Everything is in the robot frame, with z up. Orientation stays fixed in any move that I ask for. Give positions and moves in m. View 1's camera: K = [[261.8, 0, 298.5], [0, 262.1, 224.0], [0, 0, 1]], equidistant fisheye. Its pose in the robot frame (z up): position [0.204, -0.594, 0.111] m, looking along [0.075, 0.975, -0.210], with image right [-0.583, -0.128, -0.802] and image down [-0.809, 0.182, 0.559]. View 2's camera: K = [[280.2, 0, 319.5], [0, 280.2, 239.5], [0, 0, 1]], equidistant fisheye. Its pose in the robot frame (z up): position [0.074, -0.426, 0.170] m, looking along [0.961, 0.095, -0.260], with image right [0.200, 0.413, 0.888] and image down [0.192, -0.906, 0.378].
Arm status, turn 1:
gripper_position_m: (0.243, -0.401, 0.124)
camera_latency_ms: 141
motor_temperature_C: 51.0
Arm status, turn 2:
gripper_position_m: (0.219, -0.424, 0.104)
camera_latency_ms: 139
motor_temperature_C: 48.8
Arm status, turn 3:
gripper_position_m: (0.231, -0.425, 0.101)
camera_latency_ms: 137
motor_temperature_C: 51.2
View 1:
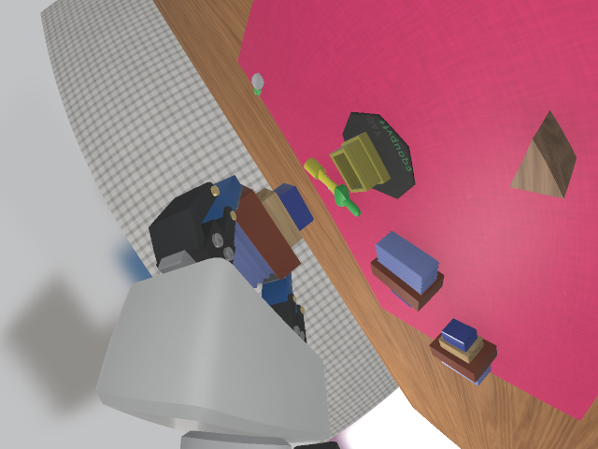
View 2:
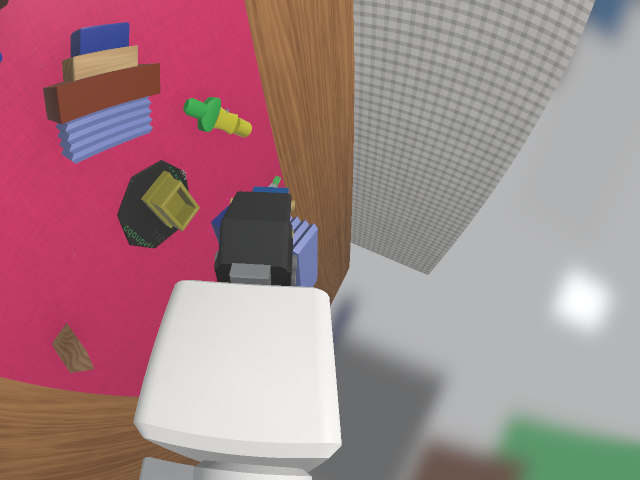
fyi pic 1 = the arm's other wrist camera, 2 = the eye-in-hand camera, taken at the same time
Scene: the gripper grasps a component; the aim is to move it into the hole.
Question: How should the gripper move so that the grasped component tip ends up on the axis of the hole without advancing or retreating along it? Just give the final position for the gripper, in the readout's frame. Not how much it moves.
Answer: (0.229, -0.425, 0.101)
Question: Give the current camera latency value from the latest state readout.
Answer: 137 ms
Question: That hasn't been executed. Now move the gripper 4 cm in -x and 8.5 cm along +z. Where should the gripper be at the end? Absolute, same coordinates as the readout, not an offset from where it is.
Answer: (0.191, -0.425, 0.186)
